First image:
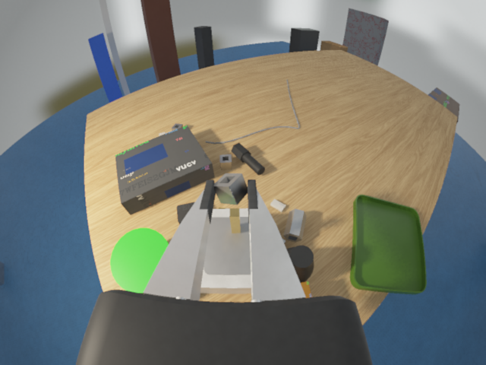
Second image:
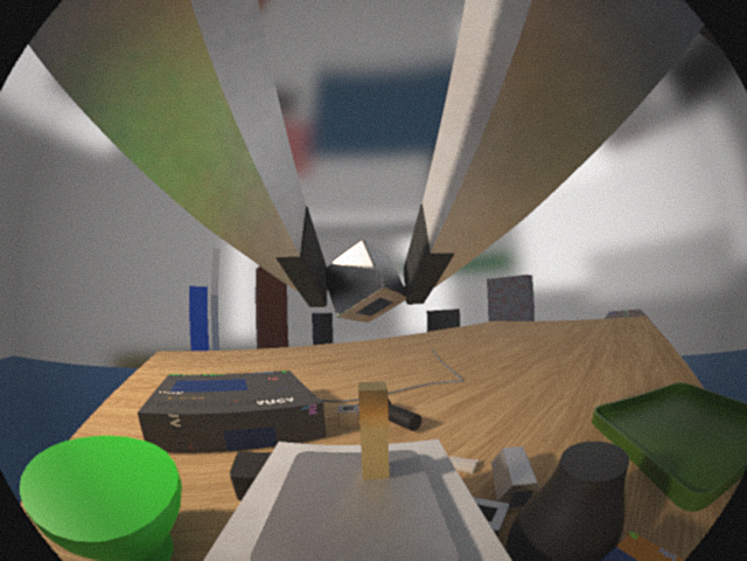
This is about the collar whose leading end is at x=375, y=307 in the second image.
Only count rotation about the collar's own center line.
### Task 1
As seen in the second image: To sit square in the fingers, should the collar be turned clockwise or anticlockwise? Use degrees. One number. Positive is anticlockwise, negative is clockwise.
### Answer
-34
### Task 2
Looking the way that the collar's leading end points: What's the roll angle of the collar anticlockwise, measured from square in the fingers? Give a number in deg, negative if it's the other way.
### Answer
-34
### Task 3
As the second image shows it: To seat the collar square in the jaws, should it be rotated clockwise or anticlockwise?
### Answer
clockwise
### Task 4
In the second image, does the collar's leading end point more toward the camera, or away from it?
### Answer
toward
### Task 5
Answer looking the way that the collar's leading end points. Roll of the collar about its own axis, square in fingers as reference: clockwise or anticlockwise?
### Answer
clockwise
